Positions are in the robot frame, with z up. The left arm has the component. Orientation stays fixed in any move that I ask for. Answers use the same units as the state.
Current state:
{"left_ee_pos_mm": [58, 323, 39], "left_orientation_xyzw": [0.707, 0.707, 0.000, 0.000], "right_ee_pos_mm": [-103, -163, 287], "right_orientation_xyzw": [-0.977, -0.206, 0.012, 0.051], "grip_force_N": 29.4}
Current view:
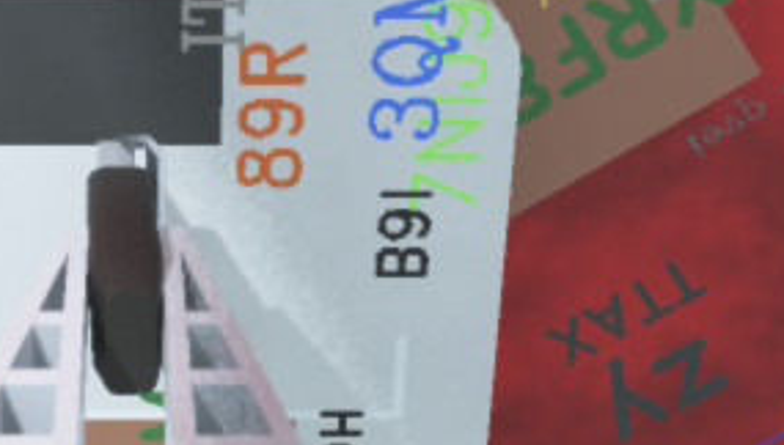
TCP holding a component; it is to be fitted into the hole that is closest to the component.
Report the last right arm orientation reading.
[-0.977, -0.206, 0.012, 0.051]
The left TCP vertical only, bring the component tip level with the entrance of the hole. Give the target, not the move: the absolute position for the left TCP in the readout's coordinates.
[58, 323, 32]
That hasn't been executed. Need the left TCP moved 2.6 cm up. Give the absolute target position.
[58, 323, 65]
